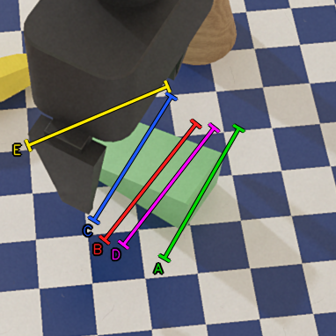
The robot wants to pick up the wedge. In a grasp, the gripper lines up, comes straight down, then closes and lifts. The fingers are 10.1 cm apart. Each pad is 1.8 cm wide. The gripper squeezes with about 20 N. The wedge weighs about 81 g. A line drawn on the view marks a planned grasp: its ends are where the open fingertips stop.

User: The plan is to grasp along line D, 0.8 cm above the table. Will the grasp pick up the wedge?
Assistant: Yes.
